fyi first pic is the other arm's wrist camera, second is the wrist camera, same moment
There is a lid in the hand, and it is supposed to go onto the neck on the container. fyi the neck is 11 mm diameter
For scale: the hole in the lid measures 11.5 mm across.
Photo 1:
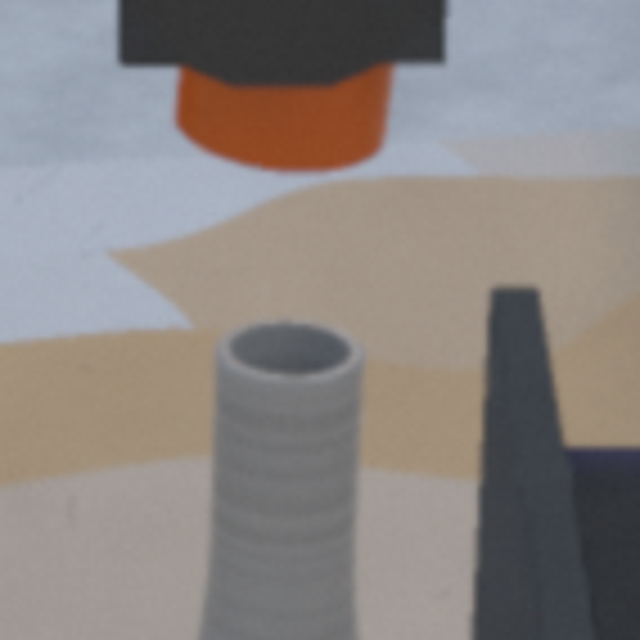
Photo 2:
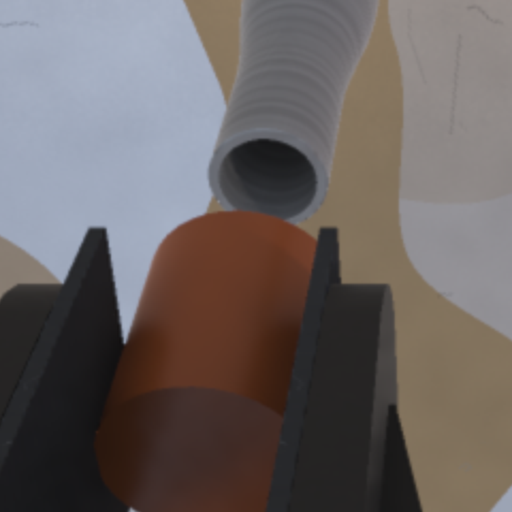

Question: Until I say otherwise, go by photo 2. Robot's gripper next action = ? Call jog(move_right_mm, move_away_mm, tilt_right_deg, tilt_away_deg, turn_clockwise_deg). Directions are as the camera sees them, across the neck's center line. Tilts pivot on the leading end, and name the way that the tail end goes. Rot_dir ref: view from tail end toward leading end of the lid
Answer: jog(-0.3, 1.5, 0, -5, 0)
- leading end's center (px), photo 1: x=278, y=130
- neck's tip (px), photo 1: x=290, y=349
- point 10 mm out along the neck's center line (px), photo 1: x=294, y=223
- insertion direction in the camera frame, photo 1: [-0.02, 0.93, 0.36]
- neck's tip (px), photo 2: x=268, y=180
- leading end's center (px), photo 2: x=247, y=282
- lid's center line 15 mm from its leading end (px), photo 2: x=213, y=421
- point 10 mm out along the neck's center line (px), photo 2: x=252, y=245
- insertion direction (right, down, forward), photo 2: [0.00, -0.53, 0.85]
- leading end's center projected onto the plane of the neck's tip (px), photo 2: x=274, y=167
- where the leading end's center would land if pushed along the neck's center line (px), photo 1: x=270, y=344
